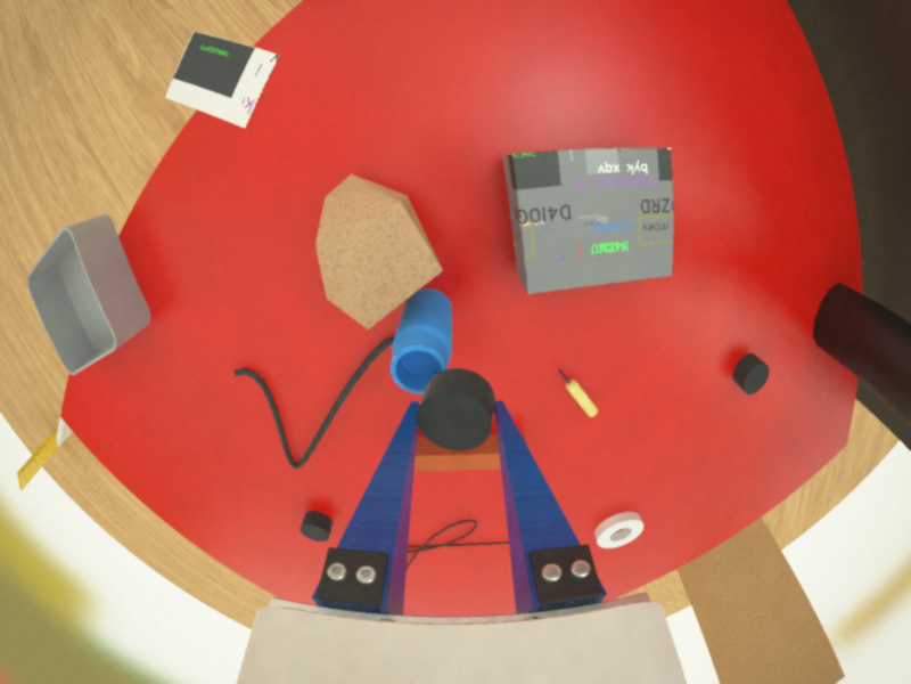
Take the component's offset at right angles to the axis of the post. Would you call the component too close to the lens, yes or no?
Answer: No

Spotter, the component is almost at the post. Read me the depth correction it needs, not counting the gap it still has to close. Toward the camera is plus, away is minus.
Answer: +8.0 mm

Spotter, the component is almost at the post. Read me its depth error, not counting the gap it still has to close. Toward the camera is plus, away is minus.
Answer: -8.0 mm

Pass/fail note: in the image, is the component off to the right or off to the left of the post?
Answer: Off to the right

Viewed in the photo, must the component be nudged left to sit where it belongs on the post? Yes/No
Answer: Yes

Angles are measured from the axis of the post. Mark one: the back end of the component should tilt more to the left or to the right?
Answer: right

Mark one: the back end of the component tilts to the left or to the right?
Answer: left

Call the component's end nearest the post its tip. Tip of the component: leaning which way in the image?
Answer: Right
